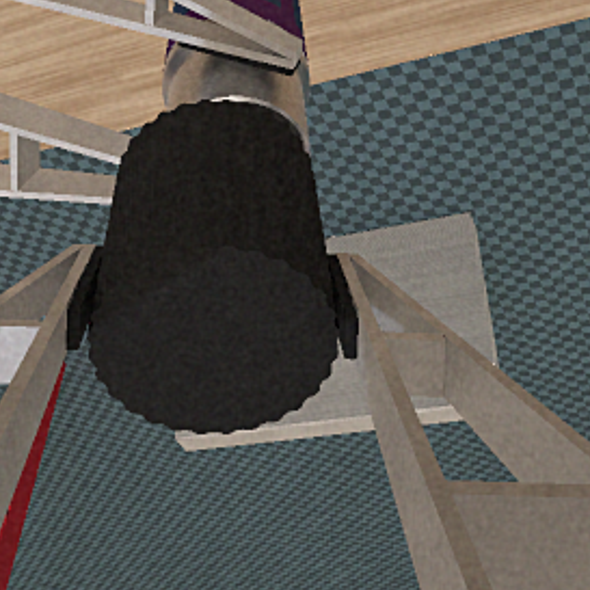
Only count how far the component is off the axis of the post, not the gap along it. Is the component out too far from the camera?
No
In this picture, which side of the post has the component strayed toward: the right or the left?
It has strayed toward the left.
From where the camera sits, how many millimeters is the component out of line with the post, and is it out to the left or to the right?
3 mm, to the left
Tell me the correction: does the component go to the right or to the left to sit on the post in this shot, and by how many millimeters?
To the right, 3 millimeters
